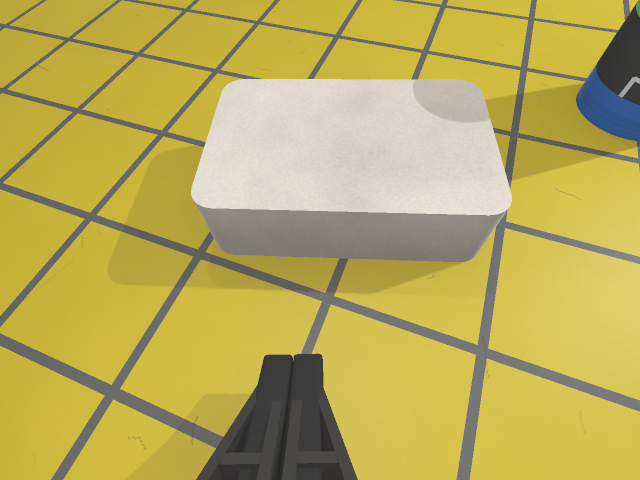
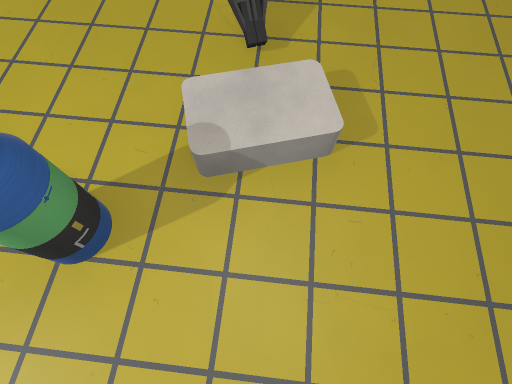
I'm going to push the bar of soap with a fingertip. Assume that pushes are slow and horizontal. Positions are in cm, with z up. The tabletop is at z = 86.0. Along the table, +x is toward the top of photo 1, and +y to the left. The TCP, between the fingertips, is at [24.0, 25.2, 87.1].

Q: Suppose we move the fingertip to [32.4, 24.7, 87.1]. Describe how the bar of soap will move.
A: It slides, and turns clockwise by about 25° (seen from above).

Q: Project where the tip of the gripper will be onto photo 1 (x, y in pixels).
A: [314, 143]

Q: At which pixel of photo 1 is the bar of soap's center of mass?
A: [347, 166]

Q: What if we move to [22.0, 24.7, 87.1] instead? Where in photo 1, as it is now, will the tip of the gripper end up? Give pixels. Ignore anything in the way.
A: [313, 459]

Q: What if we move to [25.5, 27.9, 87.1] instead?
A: [200, 318]

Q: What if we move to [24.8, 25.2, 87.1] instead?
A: [294, 341]

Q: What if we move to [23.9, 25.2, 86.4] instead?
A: [296, 379]

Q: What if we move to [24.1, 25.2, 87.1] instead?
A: [294, 367]

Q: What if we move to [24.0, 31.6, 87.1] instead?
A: [55, 371]
